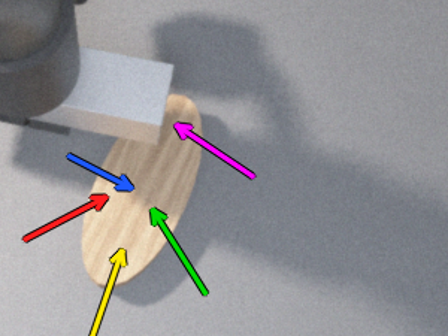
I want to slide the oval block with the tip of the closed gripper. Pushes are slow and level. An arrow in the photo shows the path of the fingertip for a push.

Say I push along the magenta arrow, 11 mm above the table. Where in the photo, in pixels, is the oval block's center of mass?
[141, 193]

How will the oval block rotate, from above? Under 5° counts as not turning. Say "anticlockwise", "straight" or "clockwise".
anticlockwise
